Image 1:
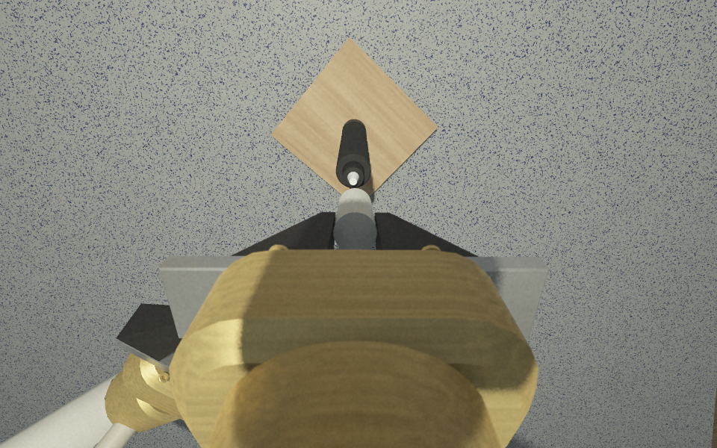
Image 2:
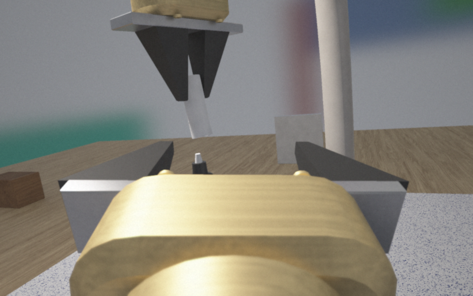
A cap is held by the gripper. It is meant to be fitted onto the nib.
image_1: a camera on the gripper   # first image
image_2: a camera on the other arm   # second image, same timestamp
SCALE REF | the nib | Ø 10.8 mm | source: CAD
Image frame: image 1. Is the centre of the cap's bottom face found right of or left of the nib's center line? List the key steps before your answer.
Leading end at (354,204), nib at (353,181)
Gap along the axis ≈ 12.0 mm
Pushed straight on, it lands at (355,194)
Its miss has a component of 2.0 px right
Scale that way ≈ 2.2 px/mm
Offset = 2.0 / 2.2 = 0.9 mm
=> right
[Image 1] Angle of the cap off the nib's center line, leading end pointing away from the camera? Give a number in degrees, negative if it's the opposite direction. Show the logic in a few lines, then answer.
Leading end at (354,204)
30 mm back along its center line: (355,224)
If it were straight, that would be at (354,236)
The difference has a component of 11.6 px closer to the camera
At about 2.56 px/mm, that's 11.6 / 2.56 = 4.5 mm
Its back end leans asin(4.5 / 30) = 9° that way, so its leading end points farther from the camera
=> +9
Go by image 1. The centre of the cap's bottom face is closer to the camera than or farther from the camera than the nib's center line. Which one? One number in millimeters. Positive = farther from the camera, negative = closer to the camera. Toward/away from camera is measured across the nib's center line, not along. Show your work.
Image 1: leading end at (354,204), nib at (353,181)
Image 2: leading end at (202,136), nib at (197,153)
Let g be the gap along the axis, d the offset away from image 1's camera, and s the offset to the right in image 1
s ≈ 0.9 mm
In image 1 it looks 9.6 mm out along the axis: 0.32 g + 0.95 d - 0.01 s = 9.6
In image 2 it looks 11.0 mm out along the axis: 0.98 g - 0.15 d + 0.13 s = 11.0
Solving: g = 12.0 mm, d = 6.1 mm
=> +6.1
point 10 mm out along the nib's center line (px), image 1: (353,189)
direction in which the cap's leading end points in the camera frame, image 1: [-0.01, -0.29, 0.96]
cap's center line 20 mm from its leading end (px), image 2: (195,107)
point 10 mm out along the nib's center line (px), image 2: (195,139)
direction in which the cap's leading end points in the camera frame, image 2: [0.21, 0.97, 0.10]
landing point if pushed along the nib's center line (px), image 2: (204,154)
